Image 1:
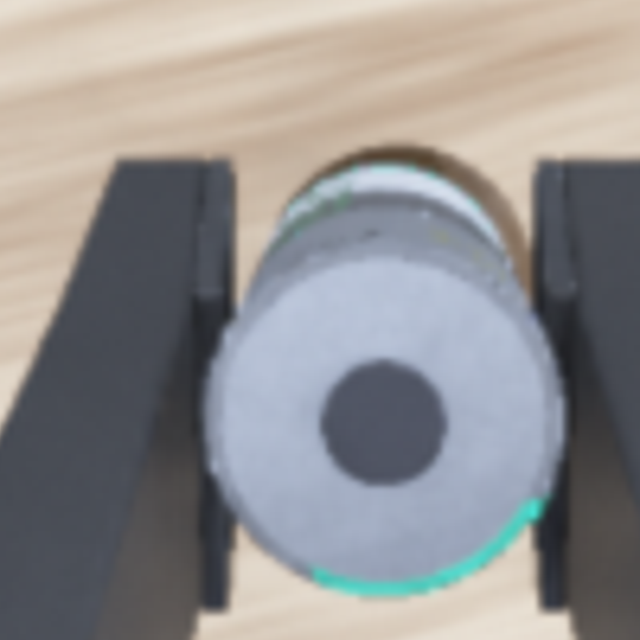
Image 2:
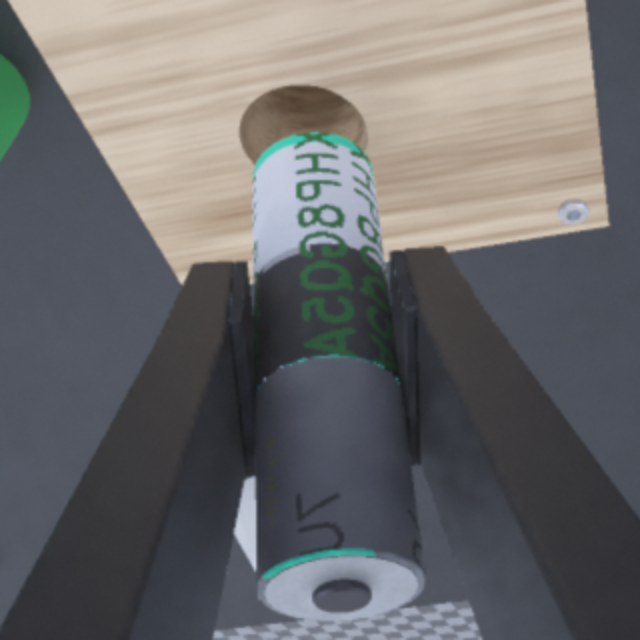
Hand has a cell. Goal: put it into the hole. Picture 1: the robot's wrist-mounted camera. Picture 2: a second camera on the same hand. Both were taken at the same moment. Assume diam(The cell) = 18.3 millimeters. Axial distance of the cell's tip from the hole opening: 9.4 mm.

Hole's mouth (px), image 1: [398, 279]
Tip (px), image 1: [384, 293]
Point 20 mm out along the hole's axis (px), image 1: [428, 308]
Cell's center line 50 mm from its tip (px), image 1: [384, 383]
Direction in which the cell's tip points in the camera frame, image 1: [0.00, -0.03, 1.00]
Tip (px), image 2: [313, 177]
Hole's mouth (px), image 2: [303, 136]
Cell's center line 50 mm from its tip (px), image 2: [333, 467]
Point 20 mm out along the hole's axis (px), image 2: [295, 227]
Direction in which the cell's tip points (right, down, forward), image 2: [-0.05, -0.75, 0.65]
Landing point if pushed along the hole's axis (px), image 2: [316, 136]
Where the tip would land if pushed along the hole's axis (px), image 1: [371, 280]
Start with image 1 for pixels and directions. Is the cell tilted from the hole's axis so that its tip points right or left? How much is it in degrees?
Right, 6 degrees
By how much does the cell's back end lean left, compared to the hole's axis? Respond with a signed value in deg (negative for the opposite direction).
+6
